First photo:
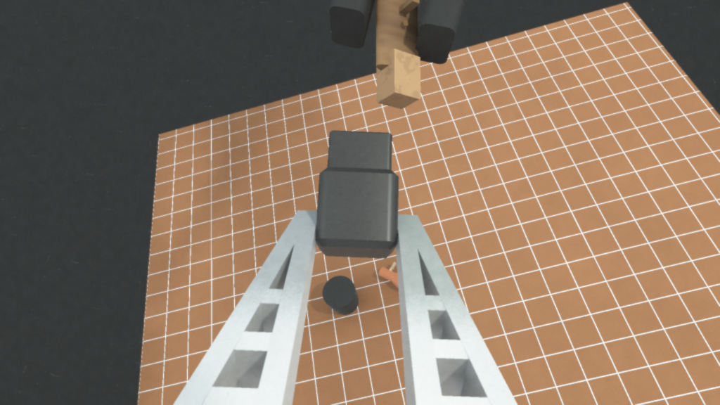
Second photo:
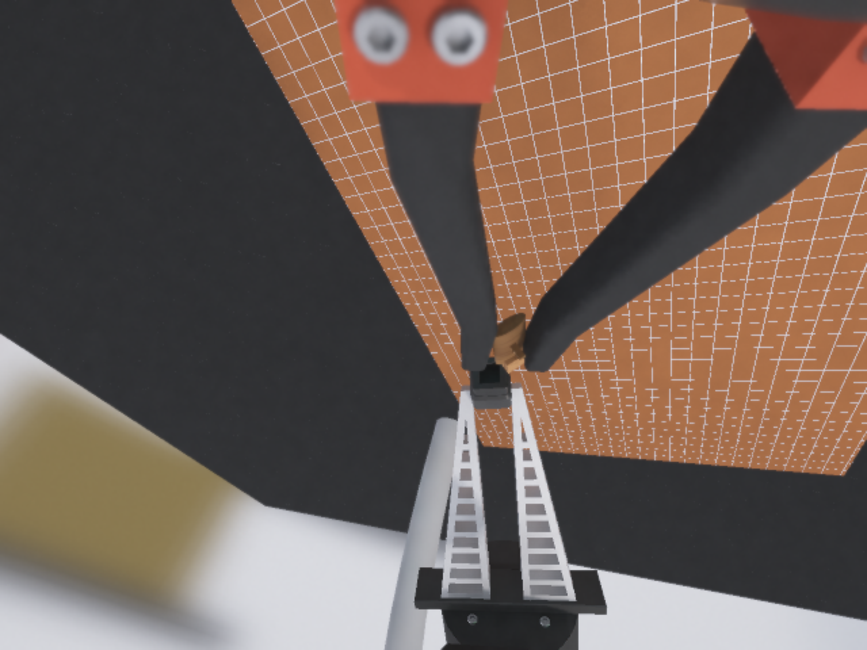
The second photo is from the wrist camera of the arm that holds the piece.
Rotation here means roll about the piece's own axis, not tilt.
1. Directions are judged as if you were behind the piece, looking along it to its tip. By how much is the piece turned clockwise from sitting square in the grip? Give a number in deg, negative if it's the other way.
-32
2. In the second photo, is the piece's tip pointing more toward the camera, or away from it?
away
